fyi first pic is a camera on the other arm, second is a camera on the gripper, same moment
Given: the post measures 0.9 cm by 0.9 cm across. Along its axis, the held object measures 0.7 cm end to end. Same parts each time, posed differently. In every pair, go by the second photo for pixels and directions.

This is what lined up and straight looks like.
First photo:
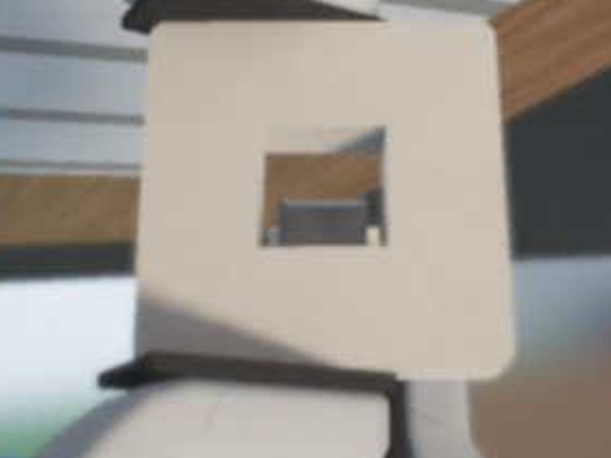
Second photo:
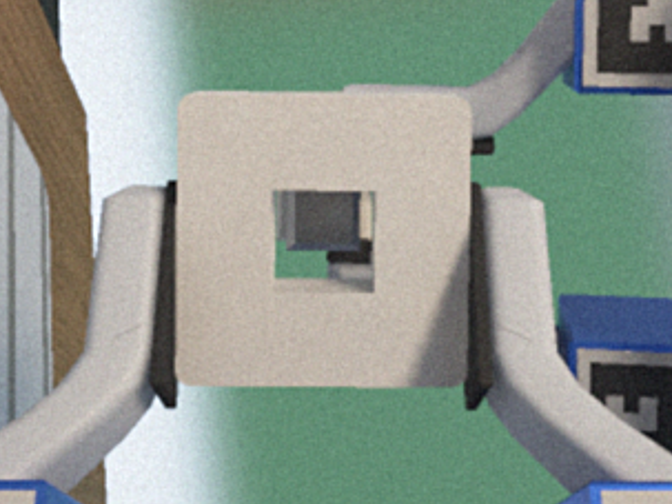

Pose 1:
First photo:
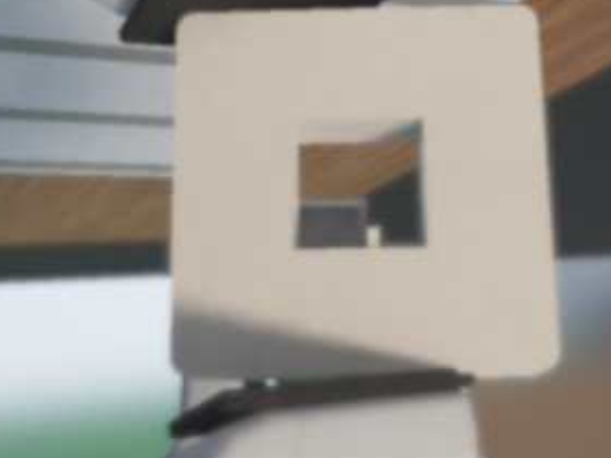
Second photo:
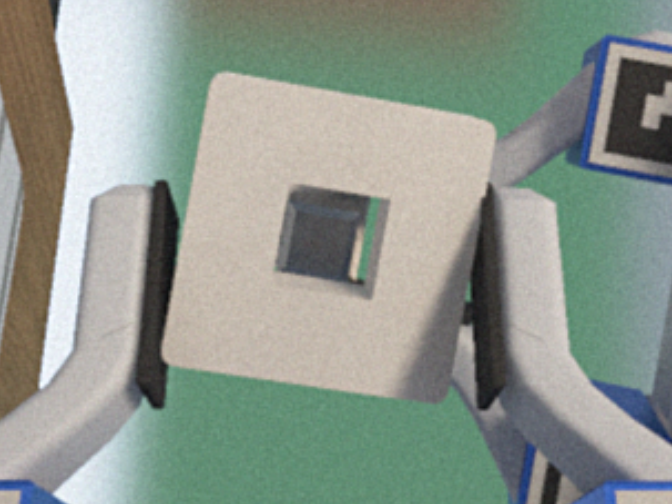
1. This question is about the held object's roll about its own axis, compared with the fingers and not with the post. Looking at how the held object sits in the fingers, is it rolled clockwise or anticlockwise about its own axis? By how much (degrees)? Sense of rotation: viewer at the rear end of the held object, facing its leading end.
10 degrees clockwise
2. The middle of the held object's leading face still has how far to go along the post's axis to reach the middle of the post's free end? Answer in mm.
13 mm

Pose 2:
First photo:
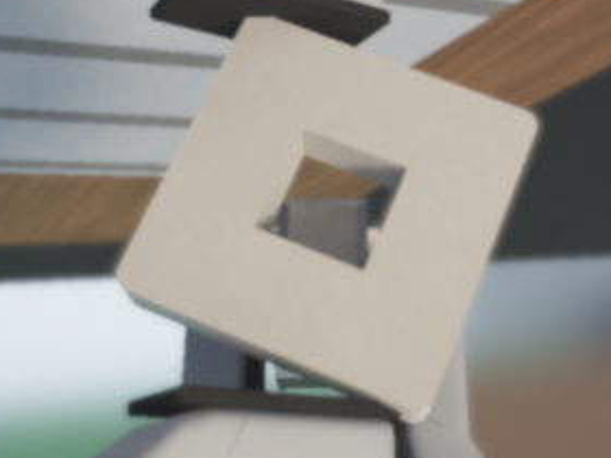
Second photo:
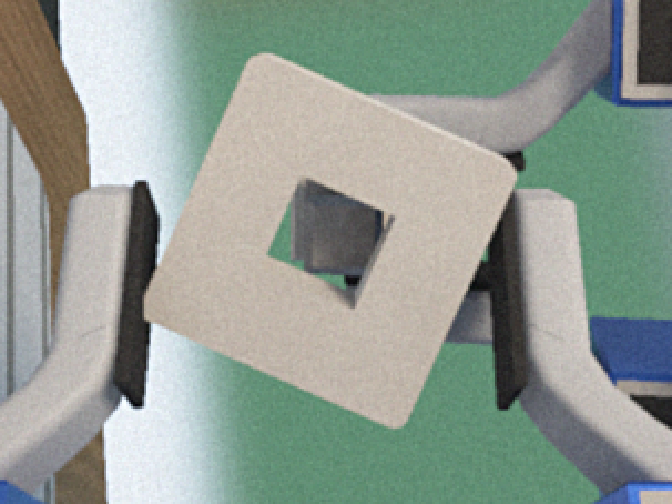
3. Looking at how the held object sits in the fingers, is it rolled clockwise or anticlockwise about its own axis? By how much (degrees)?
23 degrees clockwise
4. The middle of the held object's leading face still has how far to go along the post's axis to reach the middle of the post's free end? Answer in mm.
1 mm

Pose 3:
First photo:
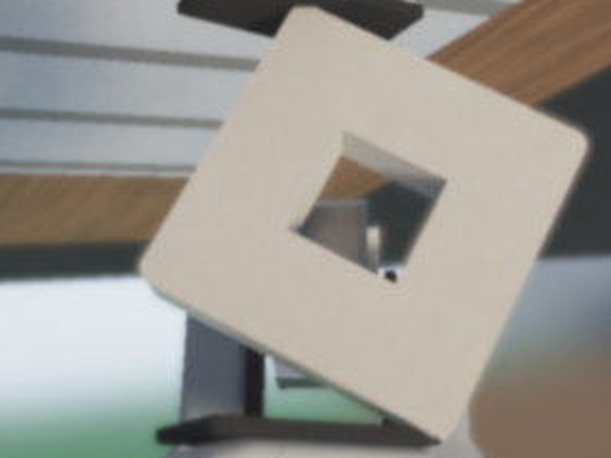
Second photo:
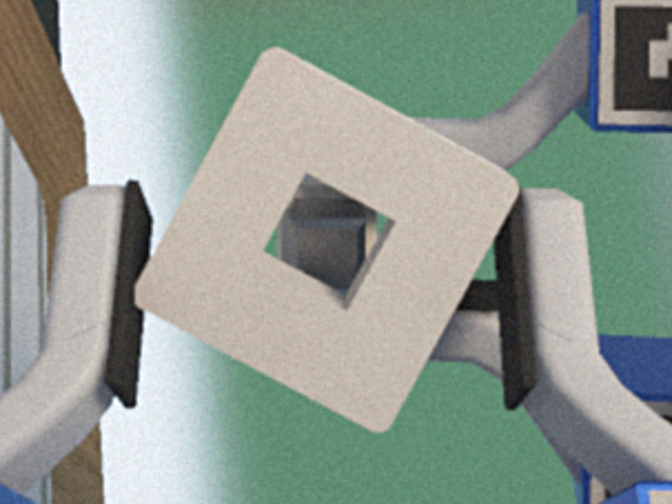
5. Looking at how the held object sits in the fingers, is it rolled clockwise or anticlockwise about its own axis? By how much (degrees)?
28 degrees clockwise
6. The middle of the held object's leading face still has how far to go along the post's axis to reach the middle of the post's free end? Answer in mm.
4 mm

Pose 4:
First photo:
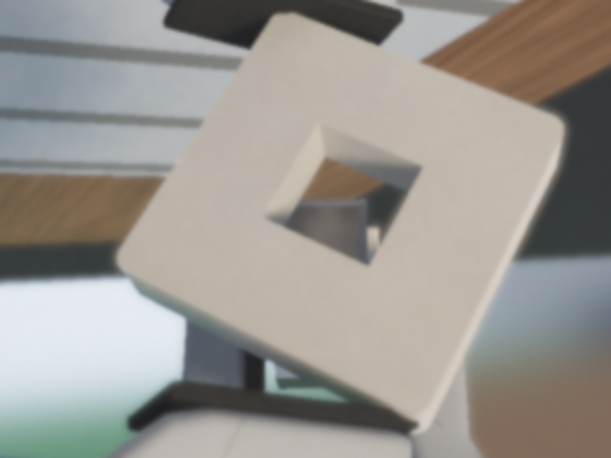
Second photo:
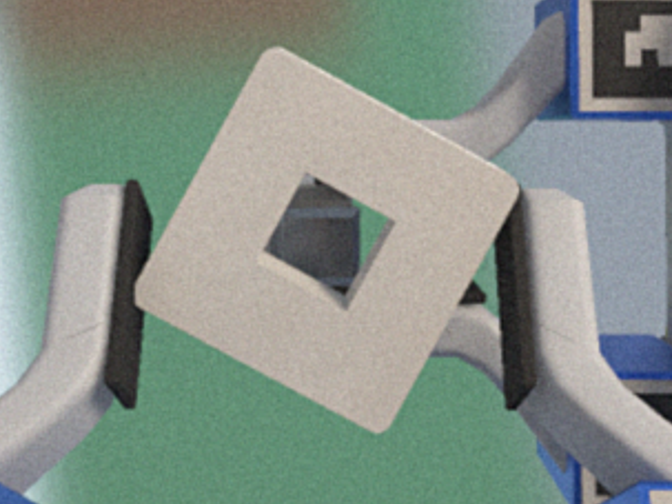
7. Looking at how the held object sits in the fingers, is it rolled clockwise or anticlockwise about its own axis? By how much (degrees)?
28 degrees clockwise
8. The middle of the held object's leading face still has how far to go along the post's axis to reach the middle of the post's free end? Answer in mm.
4 mm
